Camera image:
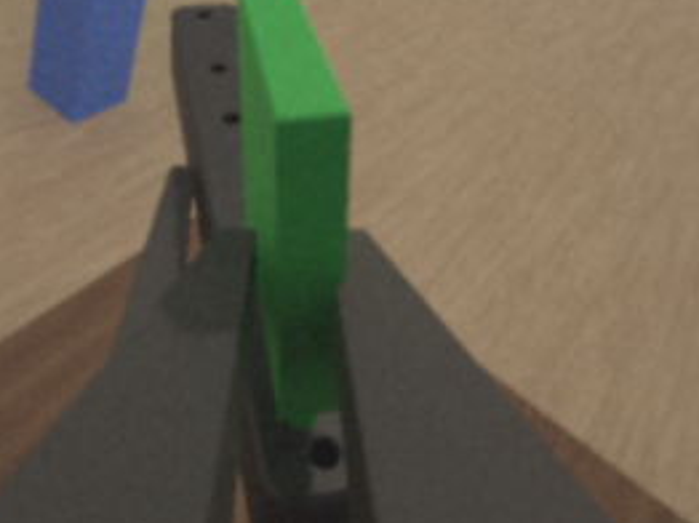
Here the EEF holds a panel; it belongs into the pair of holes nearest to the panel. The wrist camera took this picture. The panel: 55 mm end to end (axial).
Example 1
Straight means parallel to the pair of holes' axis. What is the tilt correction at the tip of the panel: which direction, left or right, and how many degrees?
Left, 4°

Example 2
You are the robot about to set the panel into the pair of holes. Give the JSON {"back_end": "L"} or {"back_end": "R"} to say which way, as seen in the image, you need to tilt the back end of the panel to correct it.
{"back_end": "R"}

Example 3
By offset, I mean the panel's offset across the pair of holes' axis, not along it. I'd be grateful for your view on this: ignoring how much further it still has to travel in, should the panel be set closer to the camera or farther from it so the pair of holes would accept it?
closer

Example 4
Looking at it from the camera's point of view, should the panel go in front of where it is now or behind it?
front

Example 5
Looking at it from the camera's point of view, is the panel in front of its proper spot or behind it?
behind

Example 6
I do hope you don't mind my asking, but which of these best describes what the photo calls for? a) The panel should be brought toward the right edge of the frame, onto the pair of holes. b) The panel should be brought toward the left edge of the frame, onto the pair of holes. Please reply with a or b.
a

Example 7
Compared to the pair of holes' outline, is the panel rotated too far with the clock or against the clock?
with

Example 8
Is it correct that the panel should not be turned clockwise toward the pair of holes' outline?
Yes

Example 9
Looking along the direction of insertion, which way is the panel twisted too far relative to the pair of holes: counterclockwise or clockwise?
clockwise

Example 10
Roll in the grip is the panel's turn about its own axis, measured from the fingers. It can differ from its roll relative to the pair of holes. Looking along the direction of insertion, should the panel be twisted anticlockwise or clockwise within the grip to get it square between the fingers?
clockwise

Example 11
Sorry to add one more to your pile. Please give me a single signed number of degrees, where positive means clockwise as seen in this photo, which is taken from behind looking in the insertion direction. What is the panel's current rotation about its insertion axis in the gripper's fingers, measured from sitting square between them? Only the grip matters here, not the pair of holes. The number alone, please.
-9

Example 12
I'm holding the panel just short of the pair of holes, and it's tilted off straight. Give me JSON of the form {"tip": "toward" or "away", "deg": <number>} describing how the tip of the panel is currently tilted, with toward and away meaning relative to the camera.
{"tip": "toward", "deg": 3}

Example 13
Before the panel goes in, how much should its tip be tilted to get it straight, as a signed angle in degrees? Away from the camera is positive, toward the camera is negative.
+3°

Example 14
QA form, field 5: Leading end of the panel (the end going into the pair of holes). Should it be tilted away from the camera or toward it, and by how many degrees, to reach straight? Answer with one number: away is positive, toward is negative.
3°
